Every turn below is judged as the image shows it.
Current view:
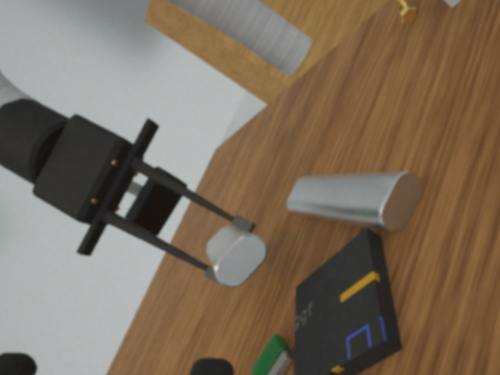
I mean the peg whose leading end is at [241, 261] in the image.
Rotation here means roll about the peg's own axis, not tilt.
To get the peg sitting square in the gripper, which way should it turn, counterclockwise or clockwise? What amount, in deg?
counterclockwise, 15°
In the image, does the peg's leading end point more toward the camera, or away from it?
toward
